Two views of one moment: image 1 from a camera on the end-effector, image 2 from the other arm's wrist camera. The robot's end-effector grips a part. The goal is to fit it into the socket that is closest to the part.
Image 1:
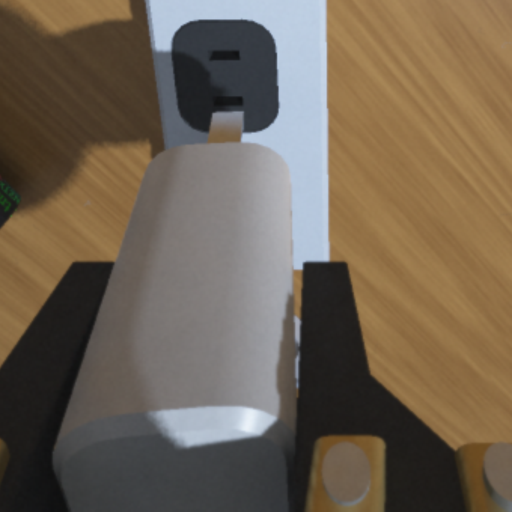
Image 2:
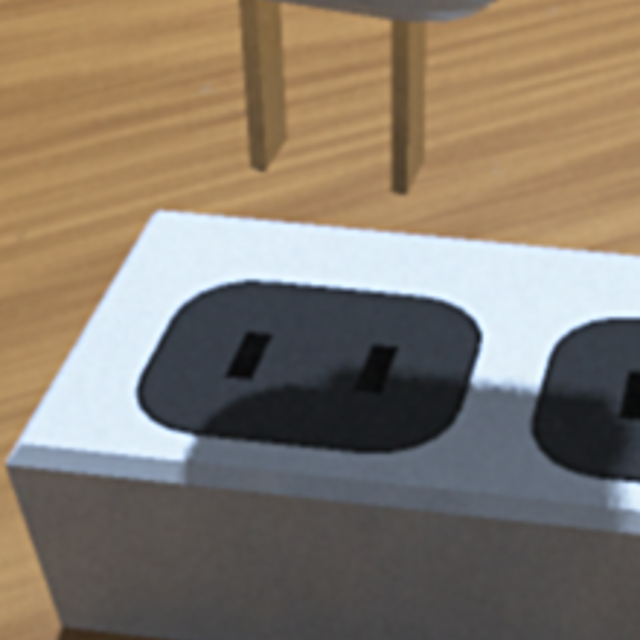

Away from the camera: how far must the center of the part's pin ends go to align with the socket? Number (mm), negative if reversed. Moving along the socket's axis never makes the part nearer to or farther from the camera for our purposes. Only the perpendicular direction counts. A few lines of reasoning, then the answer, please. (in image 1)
Image 1: tip at x=230, y=138, socket at x=226, y=78
Image 2: tip at x=338, y=168, socket at x=312, y=362
Let g be the gap along the axis, d the offset away from image 1's camera, and s the offset to the right in image 1
s ≈ 5.0 mm
In image 1 it looks 11.4 mm out along the axis: 0.53 g + 0.85 d - 0.03 s = 11.4
In image 2 it looks 16.4 mm out along the axis: 0.81 g - 0.37 d + 0.46 s = 16.4
Solving: g = 18.4 mm, d = 2.1 mm
Final answer: -2.1

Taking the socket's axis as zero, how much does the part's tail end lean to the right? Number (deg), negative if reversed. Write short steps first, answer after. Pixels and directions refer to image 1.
Tip at x=230, y=138
50 mm back along its center line: x=195, y=411
If it were straight, that would be at x=161, y=394
The difference has a component of 38.1 px to the right
At about 8.17 px/mm, that's 38.1 / 8.17 = 4.7 mm
Its tail end leans asin(4.7 / 50) = 5° that way, so its tip points to the left
Final answer: 5

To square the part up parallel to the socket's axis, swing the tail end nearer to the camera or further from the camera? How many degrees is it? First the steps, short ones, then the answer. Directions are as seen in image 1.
If it were straight, the part would be seen about 37° from end-on
It's seen about 40° from end-on
Its tail end leans 40 - 37 = 3° further from the camera, so its tip points nearer to the camera
Final answer: nearer, 3 degrees

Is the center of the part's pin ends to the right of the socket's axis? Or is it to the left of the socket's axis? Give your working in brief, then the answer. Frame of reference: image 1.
Tip at x=230, y=138, socket at x=226, y=78
Gap along the axis ≈ 18.5 mm
Pushed straight in, it lands at x=243, y=91
Its miss has a component of 20.3 px to the right
Scale that way ≈ 4.09 px/mm
Offset = 20.3 / 4.09 = 5.0 mm
Final answer: right

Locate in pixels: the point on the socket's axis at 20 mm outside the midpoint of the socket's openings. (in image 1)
x=209, y=128

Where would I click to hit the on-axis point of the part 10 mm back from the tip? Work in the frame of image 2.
x=335, y=56

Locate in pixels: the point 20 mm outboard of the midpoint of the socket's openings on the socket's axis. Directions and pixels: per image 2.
x=284, y=172

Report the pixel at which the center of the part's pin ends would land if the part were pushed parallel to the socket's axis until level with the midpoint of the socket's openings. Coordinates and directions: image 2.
x=359, y=341
